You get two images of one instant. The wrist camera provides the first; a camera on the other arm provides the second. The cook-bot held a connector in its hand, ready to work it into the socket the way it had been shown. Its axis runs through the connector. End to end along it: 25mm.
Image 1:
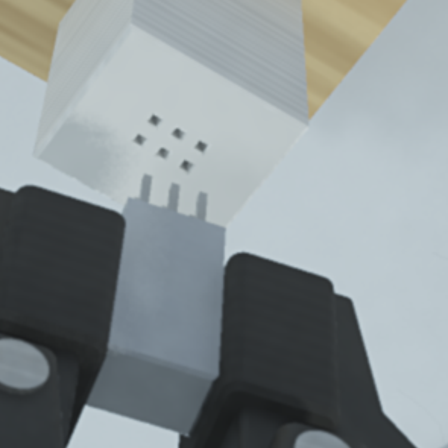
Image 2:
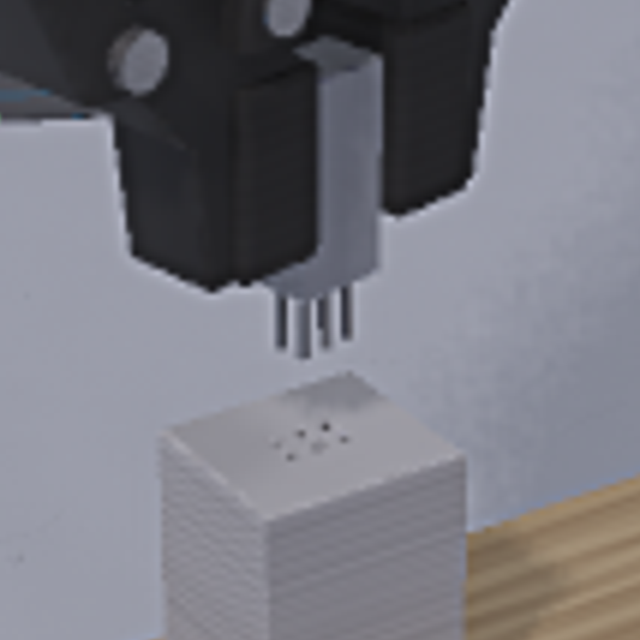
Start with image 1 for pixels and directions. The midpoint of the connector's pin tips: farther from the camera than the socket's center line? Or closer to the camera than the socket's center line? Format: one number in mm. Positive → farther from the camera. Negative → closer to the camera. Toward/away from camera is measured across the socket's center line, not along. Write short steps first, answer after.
Image 1: tip at (169, 198), socket at (170, 144)
Image 2: tip at (313, 343), socket at (310, 439)
Let g be the gap along the axis, d the offset away from image 1's camera, and s the offset to the right in image 1
s ≈ 0.3 mm
In image 1 it looks 4.7 mm out along the axis: 0.54 g + 0.84 d = 4.7
In image 2 it looks 7.9 mm out along the axis: 0.87 g + 0.23 d - 0.44 s = 7.9
Solving: g = 9.3 mm, d = -0.4 mm
Answer: -0.4

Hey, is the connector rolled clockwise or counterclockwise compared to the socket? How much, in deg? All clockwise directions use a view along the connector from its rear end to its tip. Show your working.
Across its tip, its midline runs from (137, 188) to (201, 208)
Matched to the socket, that would run from (141, 182) to (197, 214)
So it's rolled about 14° counterclockwise
Answer: 14 deg counterclockwise

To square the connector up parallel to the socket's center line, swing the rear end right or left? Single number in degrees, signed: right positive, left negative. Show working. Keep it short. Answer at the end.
Tip at (169, 198)
20 mm back along its center line: (153, 346)
If it were straight, that would be at (159, 349)
The difference has a component of 5.7 px left
At about 13.13 px/mm, that's 5.7 / 13.13 = 0.4 mm
Its rear end leans asin(0.4 / 20) = 1° that way, so its tip points right
Answer: 1

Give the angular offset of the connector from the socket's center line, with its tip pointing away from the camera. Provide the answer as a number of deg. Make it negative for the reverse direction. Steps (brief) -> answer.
Tip at (169, 198)
20 mm back along its center line: (153, 346)
If it were straight, that would be at (159, 349)
The difference has a component of 2.6 px closer to the camera
At about 10.4 px/mm, that's 2.6 / 10.4 = 0.2 mm
Its rear end leans asin(0.2 / 20) = 1° that way, so its tip points farther from the camera
Answer: 1
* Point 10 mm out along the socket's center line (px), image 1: (165, 207)
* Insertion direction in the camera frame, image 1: [-0.03, -0.43, 0.90]
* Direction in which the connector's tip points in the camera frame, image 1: [-0.01, -0.42, 0.91]
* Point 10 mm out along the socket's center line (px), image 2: (309, 333)
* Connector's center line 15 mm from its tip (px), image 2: (316, 177)
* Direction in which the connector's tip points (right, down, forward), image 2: [0.03, 0.93, 0.38]
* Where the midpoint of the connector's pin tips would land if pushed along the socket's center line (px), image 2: (314, 442)
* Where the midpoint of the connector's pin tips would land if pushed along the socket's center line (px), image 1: (173, 139)

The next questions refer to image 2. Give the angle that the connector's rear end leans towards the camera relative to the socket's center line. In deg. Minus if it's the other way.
-1

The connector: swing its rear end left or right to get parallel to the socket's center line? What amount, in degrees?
1 deg left
